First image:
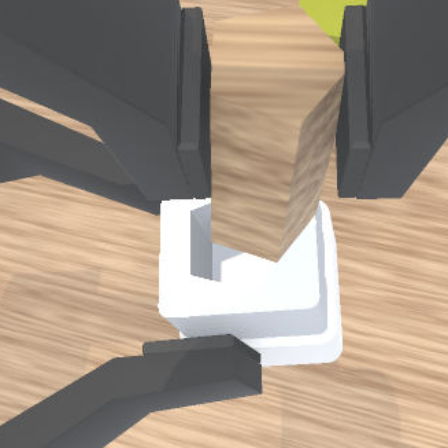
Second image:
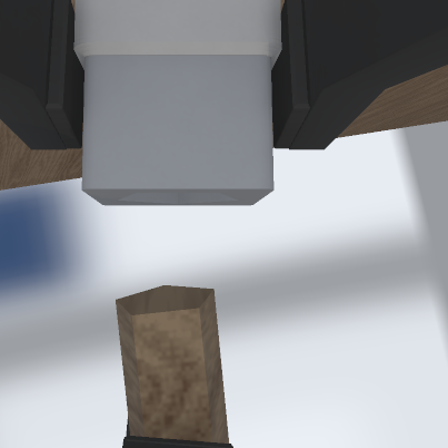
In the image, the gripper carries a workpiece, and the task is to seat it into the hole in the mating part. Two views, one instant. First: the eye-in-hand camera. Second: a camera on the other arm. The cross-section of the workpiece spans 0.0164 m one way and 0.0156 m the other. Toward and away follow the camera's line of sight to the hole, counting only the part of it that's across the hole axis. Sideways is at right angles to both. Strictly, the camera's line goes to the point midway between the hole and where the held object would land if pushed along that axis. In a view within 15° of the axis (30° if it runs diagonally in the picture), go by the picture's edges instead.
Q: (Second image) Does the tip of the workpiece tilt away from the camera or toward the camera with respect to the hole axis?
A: Toward
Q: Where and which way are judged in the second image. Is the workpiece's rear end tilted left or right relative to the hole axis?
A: Right
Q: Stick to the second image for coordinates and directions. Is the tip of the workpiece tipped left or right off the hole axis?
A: Left
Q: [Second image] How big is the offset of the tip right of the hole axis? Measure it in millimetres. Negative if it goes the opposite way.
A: -2.0
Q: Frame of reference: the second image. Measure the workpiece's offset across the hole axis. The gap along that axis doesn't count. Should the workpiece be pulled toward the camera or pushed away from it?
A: pulled
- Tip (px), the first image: [258, 212]
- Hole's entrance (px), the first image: [237, 238]
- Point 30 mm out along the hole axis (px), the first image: [195, 162]
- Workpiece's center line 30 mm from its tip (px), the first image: [272, 89]
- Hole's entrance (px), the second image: [177, 198]
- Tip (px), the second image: [165, 298]
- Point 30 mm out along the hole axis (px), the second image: [177, 401]
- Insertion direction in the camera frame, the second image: [0.00, -0.99, 0.15]
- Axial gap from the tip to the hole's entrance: 15.6 mm
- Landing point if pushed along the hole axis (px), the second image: [165, 202]
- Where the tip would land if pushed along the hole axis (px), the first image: [273, 247]
